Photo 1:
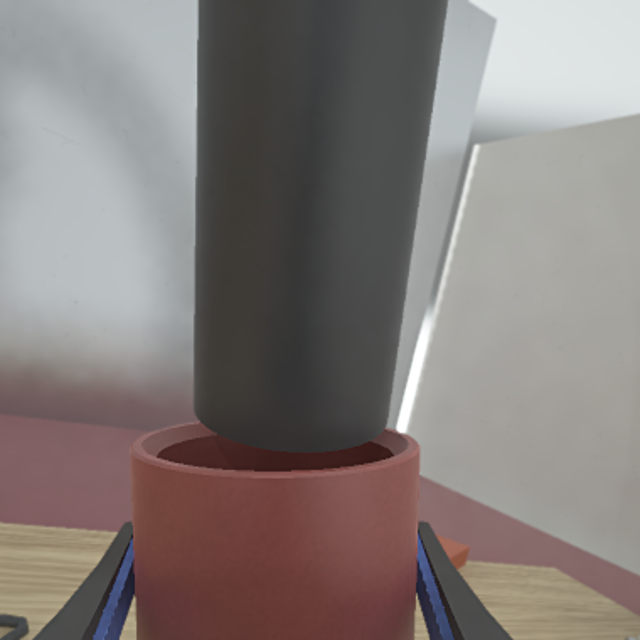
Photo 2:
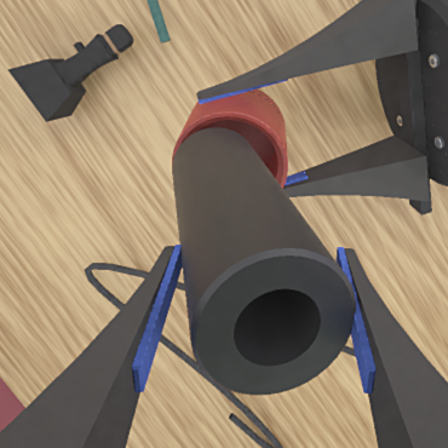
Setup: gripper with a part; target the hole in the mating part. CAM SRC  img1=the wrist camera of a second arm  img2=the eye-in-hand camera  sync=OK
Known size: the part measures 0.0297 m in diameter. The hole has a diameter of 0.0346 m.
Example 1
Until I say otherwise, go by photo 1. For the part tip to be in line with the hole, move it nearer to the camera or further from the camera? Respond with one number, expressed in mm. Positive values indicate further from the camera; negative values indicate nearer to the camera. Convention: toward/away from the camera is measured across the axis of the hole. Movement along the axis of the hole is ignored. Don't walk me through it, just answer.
-4.4

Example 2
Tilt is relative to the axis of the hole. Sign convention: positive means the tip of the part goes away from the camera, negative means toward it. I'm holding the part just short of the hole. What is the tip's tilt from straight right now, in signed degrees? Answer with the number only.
15

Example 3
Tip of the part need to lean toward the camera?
Yes

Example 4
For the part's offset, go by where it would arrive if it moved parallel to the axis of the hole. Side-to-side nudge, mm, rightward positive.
-2.3 mm

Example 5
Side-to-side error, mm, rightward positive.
2.3 mm

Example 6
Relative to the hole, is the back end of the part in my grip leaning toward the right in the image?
Yes
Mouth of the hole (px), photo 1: (275, 439)
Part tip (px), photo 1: (290, 407)
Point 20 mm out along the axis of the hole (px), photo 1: (275, 301)
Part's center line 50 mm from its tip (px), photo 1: (319, 33)
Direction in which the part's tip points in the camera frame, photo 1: [-0.07, 0.92, 0.39]
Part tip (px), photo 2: (215, 168)
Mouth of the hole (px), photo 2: (230, 167)
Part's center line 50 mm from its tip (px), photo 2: (240, 231)
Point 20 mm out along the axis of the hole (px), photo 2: (224, 194)
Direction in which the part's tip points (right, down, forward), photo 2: [-0.25, -0.29, 0.92]
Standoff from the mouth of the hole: 4.1 mm
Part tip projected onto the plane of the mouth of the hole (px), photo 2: (216, 163)
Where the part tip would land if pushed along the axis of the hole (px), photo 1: (290, 433)
